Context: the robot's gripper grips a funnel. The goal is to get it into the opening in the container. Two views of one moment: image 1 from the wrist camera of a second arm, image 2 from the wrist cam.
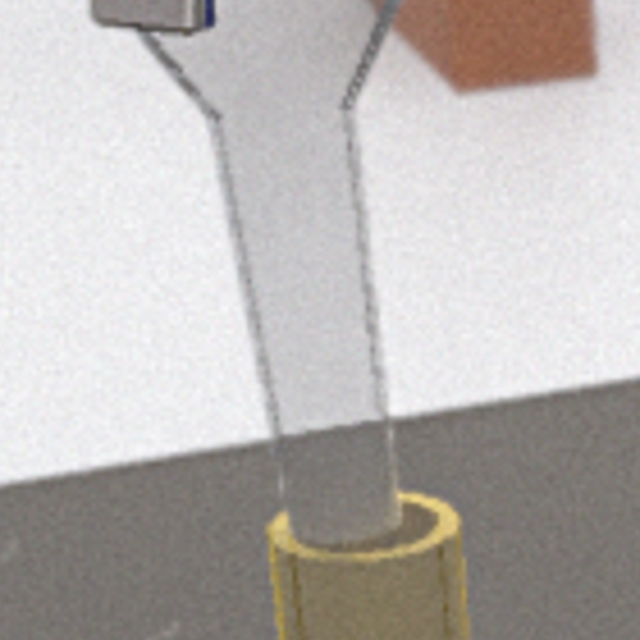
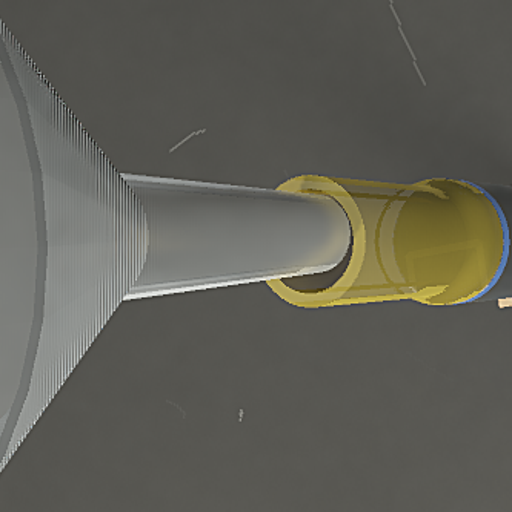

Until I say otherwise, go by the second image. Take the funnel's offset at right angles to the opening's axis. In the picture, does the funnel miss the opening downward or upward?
It misses upward in the picture.

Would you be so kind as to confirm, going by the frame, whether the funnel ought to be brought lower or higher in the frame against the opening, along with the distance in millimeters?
Lower, 1.1 mm

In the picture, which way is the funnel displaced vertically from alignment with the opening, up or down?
Up

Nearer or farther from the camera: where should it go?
farther

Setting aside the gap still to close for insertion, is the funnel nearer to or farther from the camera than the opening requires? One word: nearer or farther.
nearer

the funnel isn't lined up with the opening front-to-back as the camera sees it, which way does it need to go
back, away from the camera

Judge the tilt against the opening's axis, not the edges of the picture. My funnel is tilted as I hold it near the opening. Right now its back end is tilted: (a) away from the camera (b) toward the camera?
b
